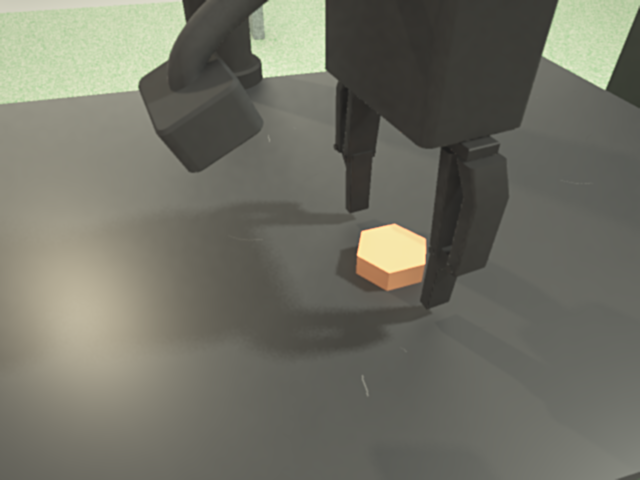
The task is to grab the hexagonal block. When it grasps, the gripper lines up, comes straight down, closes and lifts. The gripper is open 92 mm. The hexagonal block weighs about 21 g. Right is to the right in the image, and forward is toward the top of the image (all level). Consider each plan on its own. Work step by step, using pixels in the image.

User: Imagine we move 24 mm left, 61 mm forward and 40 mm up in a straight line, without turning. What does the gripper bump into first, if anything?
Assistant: Path of the gripper's tip: (391, 249) to (352, 148)
Height above the table: 10 mm to 50 mm
Nothing is in the way.
Answer: Nothing

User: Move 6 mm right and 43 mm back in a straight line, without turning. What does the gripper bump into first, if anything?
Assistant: Path of the gripper's tip: (391, 249) to (410, 297)
Height above the table: 10 mm to 10 mm
After 30 mm, a finger hits the hexagonal block at (361, 238).
Answer: The hexagonal block
